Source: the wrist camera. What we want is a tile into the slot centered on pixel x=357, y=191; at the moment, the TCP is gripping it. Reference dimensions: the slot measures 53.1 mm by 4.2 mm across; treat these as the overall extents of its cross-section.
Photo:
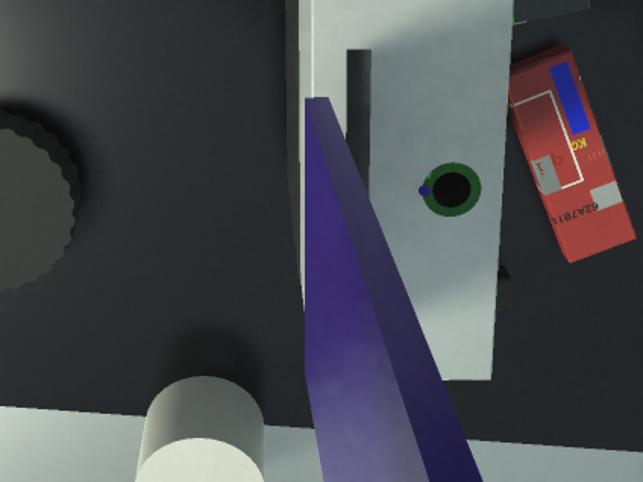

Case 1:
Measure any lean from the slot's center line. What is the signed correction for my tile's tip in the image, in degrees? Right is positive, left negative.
3°
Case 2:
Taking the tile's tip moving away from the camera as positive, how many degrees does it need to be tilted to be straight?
3°
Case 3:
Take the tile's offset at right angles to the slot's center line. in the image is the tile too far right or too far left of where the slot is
too far left
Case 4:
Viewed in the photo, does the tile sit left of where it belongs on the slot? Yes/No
Yes
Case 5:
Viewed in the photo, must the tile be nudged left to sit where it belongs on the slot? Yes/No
No
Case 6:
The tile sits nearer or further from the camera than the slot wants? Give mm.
Further, 3 mm.
